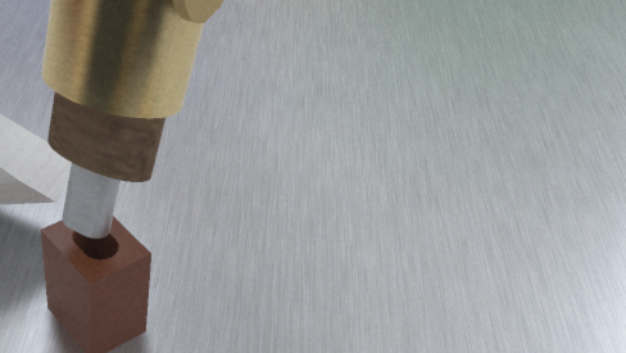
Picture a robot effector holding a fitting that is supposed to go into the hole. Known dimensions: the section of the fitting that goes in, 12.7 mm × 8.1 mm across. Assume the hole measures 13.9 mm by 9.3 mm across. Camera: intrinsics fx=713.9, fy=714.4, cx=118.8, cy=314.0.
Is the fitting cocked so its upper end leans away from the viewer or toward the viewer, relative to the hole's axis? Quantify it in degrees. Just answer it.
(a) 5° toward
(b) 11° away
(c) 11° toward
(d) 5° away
b

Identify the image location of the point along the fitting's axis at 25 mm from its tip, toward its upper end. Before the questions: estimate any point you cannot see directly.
[103, 132]

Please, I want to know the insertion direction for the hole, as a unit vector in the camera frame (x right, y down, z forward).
[-0.02, 0.65, 0.76]

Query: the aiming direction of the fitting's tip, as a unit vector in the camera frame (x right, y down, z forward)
[-0.19, 0.78, 0.60]

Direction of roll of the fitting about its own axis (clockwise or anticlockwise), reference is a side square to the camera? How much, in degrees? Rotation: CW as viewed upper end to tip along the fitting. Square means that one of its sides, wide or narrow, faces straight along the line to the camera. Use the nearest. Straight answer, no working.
27° clockwise

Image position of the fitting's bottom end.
[85, 226]

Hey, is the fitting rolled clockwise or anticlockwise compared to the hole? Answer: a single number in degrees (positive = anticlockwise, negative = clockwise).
23

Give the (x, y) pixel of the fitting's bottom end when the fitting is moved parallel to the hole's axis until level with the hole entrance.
[85, 243]

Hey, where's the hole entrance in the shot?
[95, 241]

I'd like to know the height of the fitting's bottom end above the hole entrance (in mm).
5.7

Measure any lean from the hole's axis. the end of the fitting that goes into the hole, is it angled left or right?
left

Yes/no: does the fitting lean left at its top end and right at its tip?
no
